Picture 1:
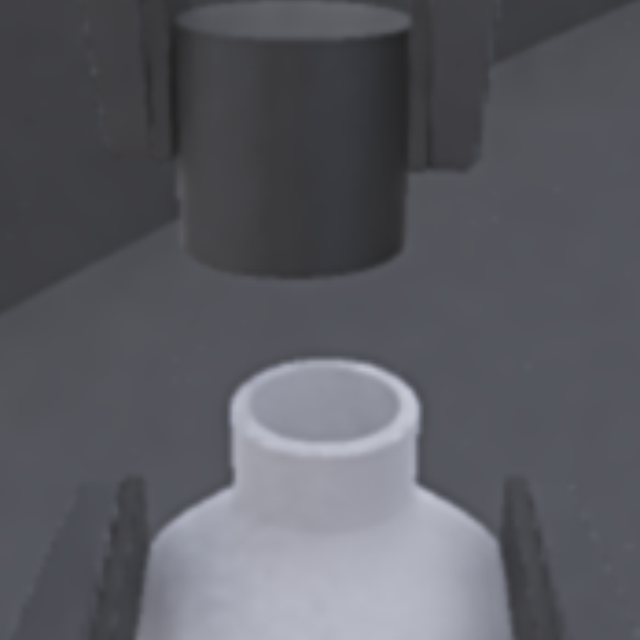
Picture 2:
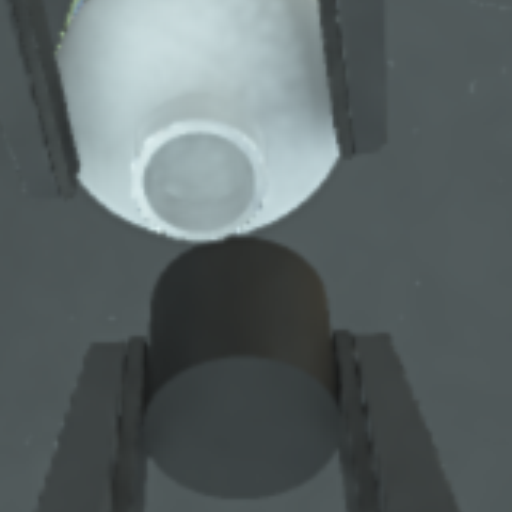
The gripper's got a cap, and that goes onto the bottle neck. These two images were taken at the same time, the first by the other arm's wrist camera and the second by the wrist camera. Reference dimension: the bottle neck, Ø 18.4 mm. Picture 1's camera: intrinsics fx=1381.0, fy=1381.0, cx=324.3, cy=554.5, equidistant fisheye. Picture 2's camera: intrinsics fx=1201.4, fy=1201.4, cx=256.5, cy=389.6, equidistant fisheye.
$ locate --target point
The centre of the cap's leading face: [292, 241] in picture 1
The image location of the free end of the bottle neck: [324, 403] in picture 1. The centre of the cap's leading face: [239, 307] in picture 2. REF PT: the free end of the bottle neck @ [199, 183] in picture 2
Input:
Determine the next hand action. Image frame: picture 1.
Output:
Tilt the cap's tail end 5 degrees closer to the camera, pivoting on its leading end. Shift the cap 3.1 mm right and 12.9 mm closer to the camera. Then push it straight on.
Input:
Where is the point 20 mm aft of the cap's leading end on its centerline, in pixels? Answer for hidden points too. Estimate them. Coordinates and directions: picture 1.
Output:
[294, 50]
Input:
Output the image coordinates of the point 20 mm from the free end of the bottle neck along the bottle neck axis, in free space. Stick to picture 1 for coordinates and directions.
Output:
[324, 217]
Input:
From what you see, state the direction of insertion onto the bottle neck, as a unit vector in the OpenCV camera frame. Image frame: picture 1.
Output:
[0.00, 0.80, 0.60]
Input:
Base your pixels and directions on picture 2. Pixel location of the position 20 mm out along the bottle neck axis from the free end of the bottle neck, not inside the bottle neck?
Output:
[197, 259]
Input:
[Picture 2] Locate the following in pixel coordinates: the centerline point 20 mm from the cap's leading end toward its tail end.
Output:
[241, 412]
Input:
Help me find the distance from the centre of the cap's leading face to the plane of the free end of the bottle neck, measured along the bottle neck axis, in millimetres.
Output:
11.9 mm
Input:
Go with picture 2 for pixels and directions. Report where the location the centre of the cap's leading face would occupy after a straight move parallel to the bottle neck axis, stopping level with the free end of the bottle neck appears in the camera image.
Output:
[237, 261]
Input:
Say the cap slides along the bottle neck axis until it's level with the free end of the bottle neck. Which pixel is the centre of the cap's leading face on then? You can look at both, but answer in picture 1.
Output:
[294, 342]
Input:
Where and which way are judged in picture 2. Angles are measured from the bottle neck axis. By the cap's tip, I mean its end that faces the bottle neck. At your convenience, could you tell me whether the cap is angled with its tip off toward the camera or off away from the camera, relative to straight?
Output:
Toward
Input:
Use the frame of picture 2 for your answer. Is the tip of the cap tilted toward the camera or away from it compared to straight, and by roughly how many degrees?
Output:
Toward the camera, 5°
